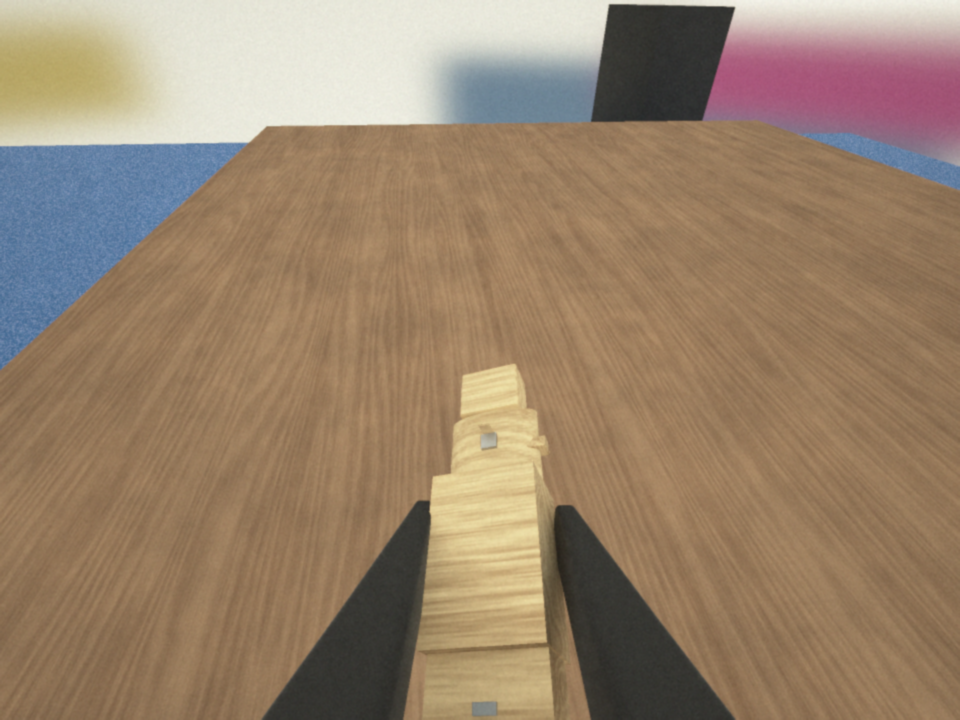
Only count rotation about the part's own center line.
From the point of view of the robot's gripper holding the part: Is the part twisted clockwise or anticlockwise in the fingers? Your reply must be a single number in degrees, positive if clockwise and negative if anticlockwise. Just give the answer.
-20
